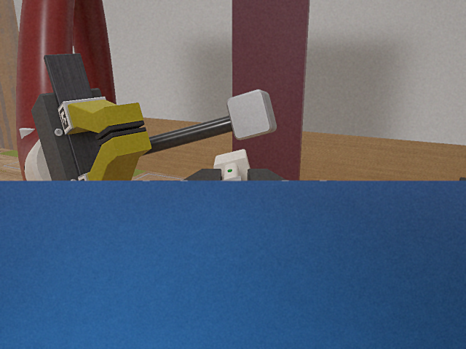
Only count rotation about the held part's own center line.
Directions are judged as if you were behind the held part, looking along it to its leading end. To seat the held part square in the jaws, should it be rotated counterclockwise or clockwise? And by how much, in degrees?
14.3° clockwise
